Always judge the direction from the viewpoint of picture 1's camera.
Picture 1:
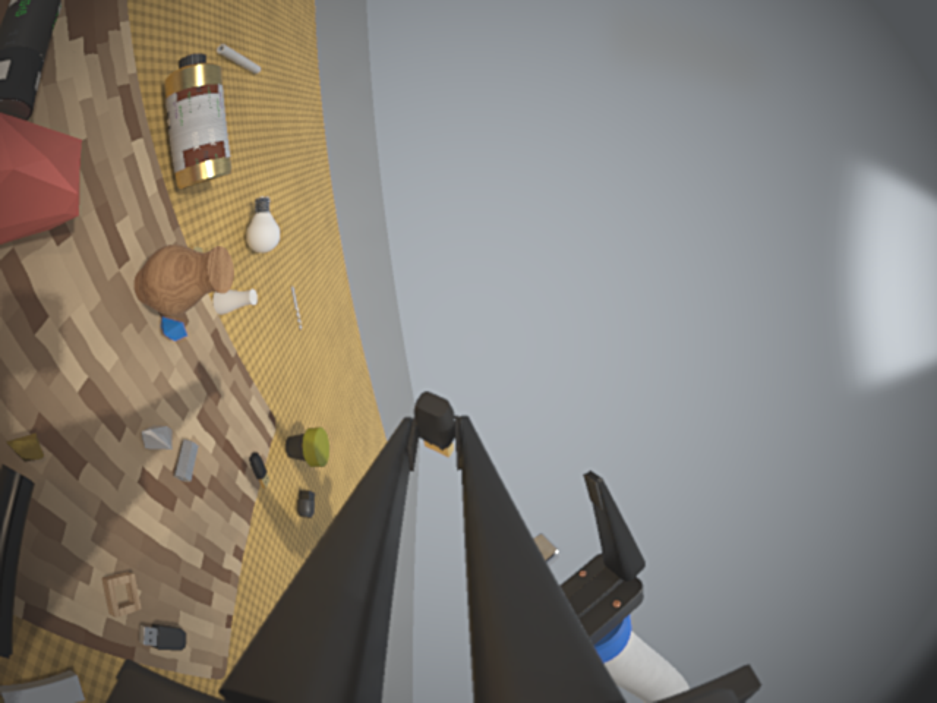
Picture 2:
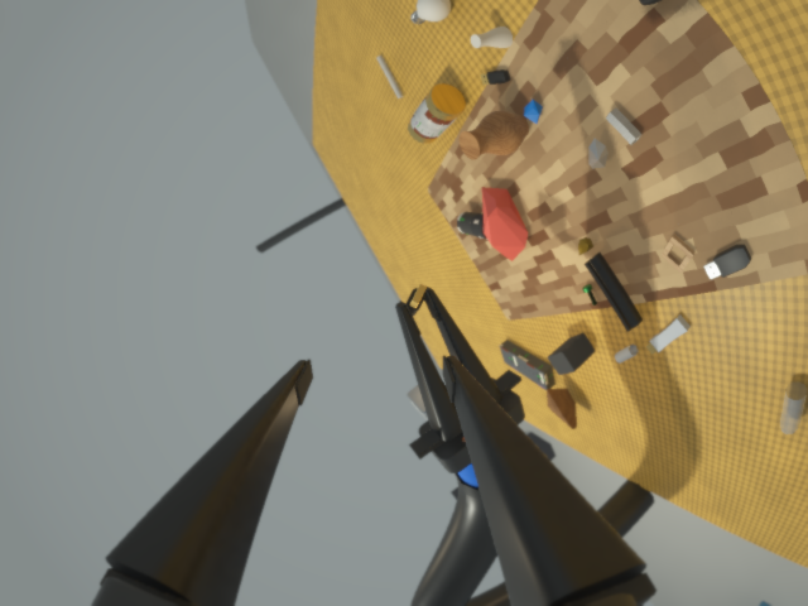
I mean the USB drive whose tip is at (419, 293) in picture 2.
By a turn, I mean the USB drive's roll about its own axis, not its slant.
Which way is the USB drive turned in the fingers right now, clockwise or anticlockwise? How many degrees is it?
Clockwise, 29°
